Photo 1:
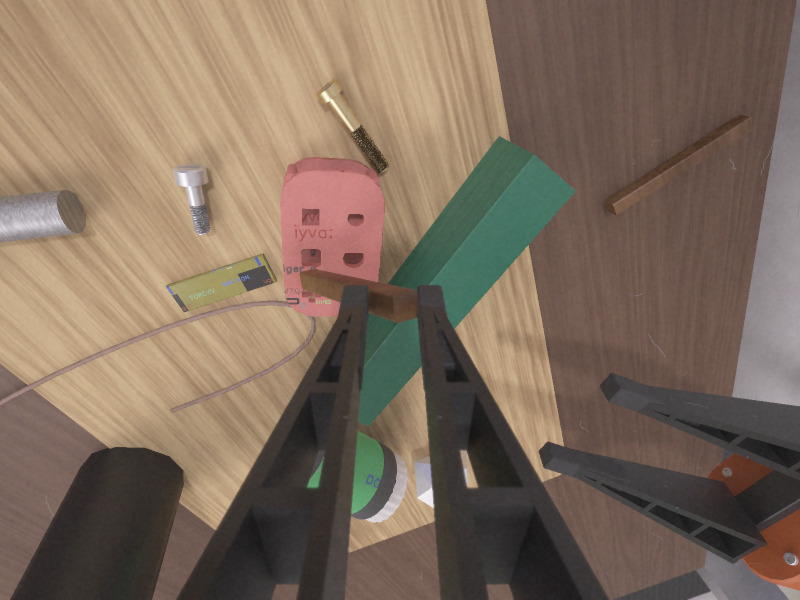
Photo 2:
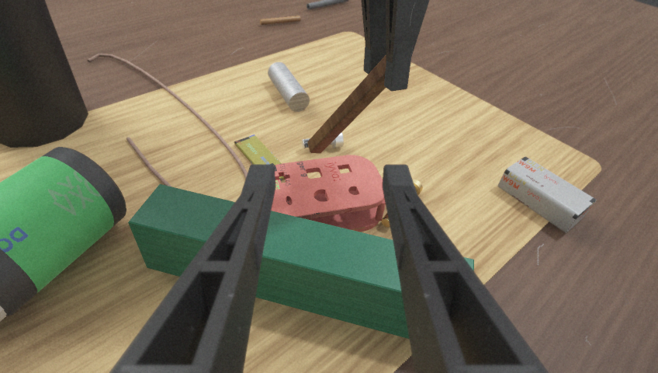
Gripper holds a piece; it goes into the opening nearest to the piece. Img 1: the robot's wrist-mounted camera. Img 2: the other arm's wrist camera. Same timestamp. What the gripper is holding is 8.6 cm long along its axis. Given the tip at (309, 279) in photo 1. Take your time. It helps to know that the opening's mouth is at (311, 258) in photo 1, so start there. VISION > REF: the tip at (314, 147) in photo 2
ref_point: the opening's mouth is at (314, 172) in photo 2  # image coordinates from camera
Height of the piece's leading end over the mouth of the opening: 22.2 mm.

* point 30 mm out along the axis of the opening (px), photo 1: (311, 286)
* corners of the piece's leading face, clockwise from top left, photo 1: (299, 272), (316, 268), (319, 286), (302, 290)
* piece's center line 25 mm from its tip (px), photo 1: (329, 284)
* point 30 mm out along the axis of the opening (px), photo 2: (316, 138)
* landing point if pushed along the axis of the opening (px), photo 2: (313, 172)
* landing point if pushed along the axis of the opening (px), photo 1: (309, 258)

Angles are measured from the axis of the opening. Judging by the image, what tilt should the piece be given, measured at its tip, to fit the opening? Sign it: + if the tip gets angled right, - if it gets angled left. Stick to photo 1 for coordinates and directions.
20°

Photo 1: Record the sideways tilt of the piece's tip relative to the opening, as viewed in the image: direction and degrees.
Left, 20°

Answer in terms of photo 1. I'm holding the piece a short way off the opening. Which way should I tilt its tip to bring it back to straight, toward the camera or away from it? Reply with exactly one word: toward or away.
toward

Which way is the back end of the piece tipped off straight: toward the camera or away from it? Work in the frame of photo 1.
The back end is tipped toward the camera.

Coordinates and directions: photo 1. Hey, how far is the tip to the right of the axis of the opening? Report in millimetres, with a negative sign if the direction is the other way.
-0.9

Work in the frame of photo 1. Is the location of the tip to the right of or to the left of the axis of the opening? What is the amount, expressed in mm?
0.9 mm left

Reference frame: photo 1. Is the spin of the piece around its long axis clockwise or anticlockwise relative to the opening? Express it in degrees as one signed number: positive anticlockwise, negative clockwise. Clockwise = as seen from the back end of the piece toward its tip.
6
